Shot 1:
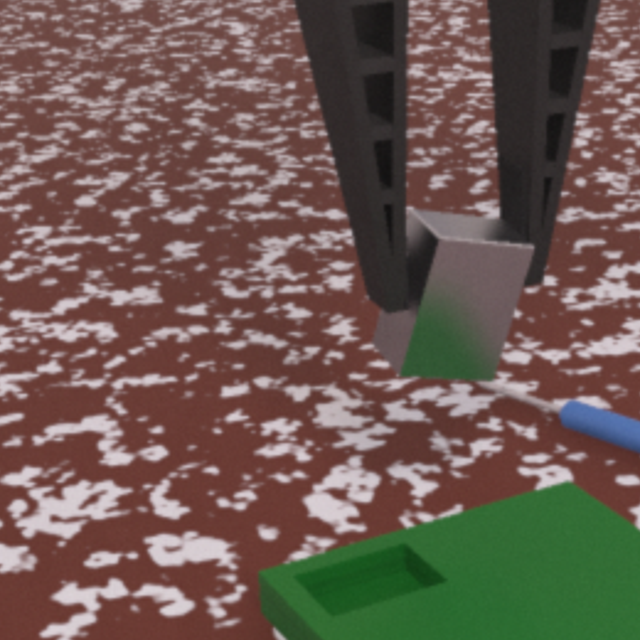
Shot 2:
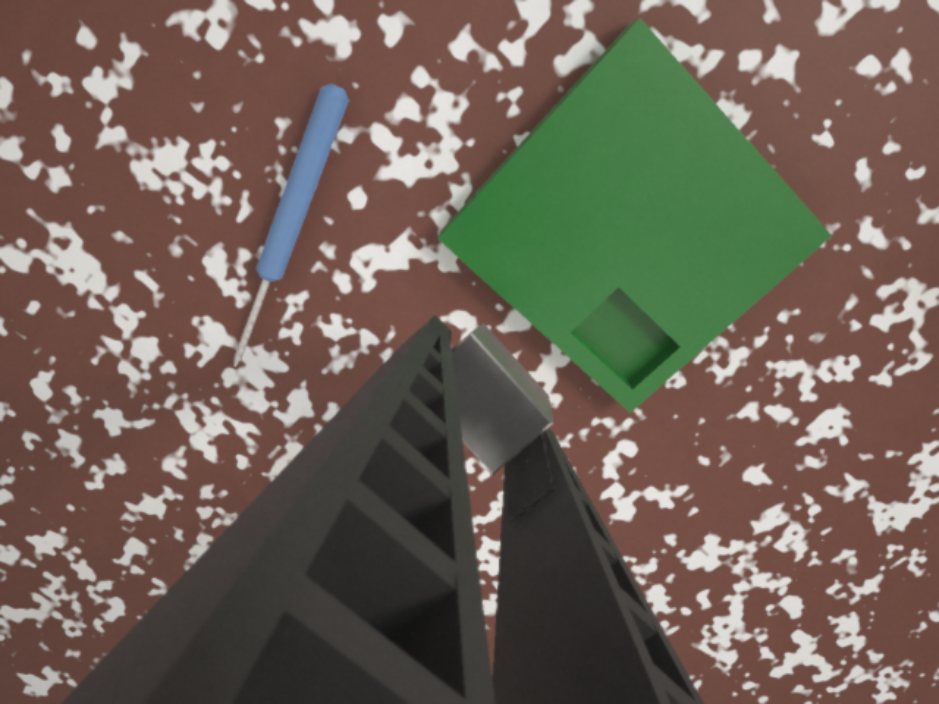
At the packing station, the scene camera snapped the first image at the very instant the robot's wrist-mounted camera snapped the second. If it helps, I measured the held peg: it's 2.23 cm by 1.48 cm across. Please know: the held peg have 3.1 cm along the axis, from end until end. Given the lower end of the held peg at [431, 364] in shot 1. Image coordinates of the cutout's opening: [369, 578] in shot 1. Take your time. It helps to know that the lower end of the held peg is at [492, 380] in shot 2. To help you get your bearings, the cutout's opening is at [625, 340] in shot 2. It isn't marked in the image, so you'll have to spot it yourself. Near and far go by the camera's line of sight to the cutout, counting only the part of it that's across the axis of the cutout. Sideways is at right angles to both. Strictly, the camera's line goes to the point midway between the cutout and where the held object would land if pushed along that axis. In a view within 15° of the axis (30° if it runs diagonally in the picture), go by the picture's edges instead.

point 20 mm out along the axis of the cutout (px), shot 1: [365, 487]
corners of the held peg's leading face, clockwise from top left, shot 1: [373, 346], [461, 351], [489, 381], [400, 377]
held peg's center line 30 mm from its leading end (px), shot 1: [470, 233]
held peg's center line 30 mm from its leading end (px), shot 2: [482, 403]
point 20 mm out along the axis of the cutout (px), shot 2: [643, 368]
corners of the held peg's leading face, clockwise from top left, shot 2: [439, 365], [483, 325], [546, 394], [501, 433]
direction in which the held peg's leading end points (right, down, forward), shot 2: [0.09, -0.09, 0.99]
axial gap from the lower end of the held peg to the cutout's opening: 30.6 mm
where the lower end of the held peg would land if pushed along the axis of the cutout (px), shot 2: [489, 333]
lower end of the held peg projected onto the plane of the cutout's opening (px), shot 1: [435, 494]
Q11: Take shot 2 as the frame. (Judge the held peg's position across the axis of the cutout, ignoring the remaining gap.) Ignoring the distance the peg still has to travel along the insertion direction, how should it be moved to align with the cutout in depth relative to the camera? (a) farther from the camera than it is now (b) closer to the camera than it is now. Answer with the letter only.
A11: a
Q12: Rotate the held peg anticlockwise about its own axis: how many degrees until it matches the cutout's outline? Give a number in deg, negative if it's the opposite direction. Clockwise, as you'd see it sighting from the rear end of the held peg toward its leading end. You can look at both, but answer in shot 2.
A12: 4
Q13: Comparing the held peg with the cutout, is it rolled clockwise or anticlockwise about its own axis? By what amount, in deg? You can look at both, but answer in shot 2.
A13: clockwise, 4 degrees
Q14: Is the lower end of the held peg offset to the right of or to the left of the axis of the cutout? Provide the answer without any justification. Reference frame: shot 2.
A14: left
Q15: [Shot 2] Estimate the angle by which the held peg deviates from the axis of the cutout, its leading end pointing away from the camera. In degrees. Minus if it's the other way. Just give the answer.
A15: 17
